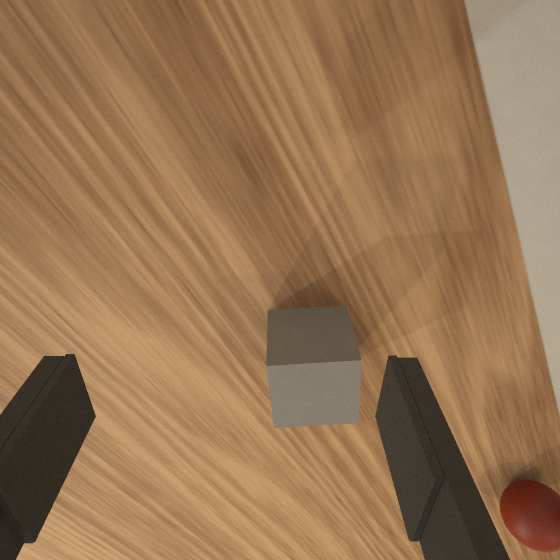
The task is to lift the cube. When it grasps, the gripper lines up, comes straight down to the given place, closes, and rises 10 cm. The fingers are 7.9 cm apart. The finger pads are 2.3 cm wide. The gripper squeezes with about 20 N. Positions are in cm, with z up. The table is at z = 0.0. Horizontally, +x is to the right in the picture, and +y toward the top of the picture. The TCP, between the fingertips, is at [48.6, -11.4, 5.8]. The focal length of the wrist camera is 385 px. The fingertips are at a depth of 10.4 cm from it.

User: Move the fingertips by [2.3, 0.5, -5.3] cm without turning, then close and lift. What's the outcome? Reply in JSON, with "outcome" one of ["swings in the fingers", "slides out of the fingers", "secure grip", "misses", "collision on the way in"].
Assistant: {"outcome": "misses"}
